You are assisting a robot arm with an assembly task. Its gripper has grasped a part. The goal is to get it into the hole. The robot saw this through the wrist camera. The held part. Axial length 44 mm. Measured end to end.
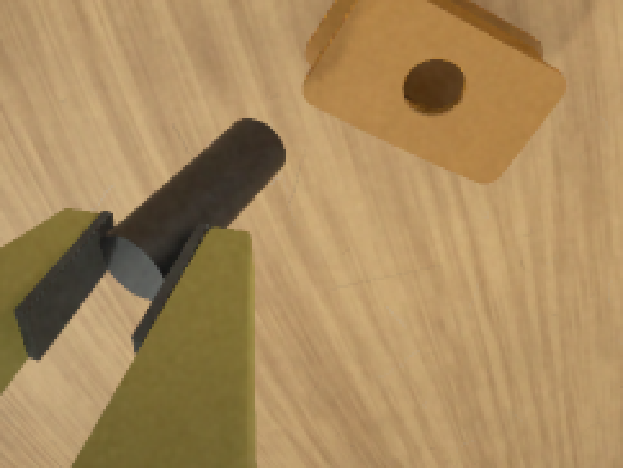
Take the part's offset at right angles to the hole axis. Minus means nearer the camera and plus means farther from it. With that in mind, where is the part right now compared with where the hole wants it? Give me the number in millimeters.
+5.8 mm

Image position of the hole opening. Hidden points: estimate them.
(435, 88)

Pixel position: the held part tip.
(256, 146)

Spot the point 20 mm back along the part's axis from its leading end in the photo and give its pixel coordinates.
(205, 196)

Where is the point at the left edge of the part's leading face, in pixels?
(229, 140)

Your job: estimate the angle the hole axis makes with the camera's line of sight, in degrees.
30

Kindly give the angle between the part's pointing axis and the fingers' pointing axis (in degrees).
20

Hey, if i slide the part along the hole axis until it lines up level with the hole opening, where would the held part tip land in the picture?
(261, 117)

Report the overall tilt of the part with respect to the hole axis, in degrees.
24
